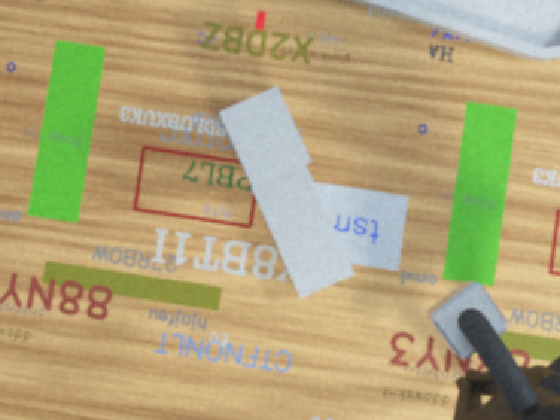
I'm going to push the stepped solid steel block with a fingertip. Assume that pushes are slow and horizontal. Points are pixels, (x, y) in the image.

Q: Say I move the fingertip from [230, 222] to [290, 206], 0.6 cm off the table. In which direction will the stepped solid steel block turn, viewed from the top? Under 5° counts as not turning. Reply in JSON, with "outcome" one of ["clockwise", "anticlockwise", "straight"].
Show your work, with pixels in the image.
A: In the image, it goes mostly right.
The center of mass is at [274, 164].
The push's line passes below the center of mass.
Pushing right, below the center of mass, turns it counterclockwise.
Answer: {"outcome": "anticlockwise"}
